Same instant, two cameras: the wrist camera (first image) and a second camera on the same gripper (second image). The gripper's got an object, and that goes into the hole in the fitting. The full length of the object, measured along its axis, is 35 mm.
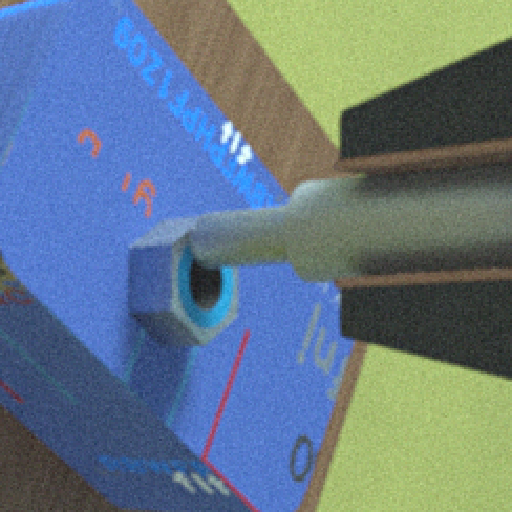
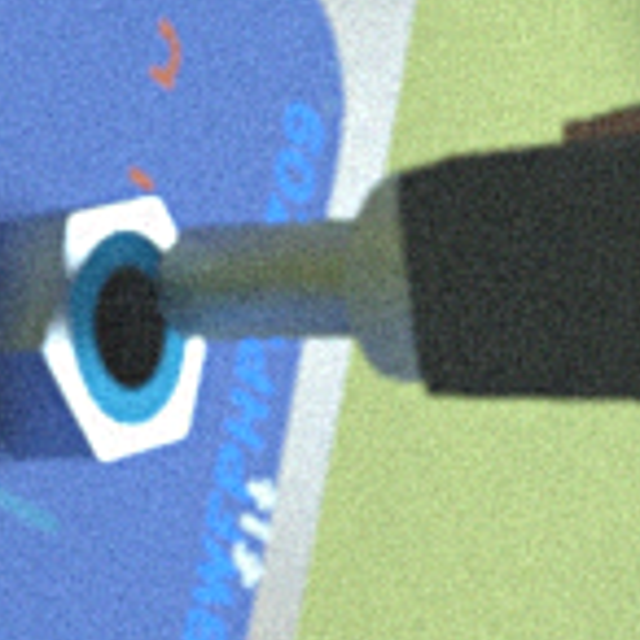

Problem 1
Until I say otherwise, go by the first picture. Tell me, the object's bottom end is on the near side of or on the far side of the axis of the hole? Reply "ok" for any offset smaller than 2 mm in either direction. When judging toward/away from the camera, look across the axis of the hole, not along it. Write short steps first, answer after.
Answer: The first picture: leading end at [199, 241], hole at [205, 280]
The second picture: leading end at [176, 284], hole at [129, 327]
Let g be the gap along the axis, d the offset away from the first picture's camera, and s the offset downward in the first picture
s ≈ -3.9 mm
In the first picture it looks -0.4 mm out along the axis: 0.84 g + 0.54 d + 0.01 s = -0.4
In the second picture it looks -1.9 mm across the axis (down is positive): 0.97 d + 0.23 s = -1.9
Solving: g = 0.2 mm, d = -1.0 mm
Answer: ok

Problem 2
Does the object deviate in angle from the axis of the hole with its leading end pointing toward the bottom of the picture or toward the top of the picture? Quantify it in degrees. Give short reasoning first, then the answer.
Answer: Leading end at [199, 241]
20 mm back along its center line: [411, 225]
If it were straight, that would be at [407, 223]
The difference has a component of 1.3 px toward the bottom of the picture
At about 11.44 px/mm, that's 1.3 / 11.44 = 0.1 mm
Its rear end leans asin(0.1 / 20) = 0° that way
Answer: 0°

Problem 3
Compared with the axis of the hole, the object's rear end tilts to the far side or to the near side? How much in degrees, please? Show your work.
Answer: Leading end at [199, 241]
20 mm back along its center line: [411, 225]
If it were straight, that would be at [407, 223]
The difference has a component of 4.8 px to the far side
At about 5.66 px/mm, that's 4.8 / 5.66 = 0.8 mm
Its rear end leans asin(0.8 / 20) = 2° that way, so its leading end points to the near side
Answer: Far side, 2°
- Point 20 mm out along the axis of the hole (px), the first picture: [412, 268]
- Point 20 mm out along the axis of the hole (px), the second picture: [563, 297]
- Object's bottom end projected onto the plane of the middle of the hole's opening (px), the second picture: [172, 284]
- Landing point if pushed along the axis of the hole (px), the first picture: [197, 241]
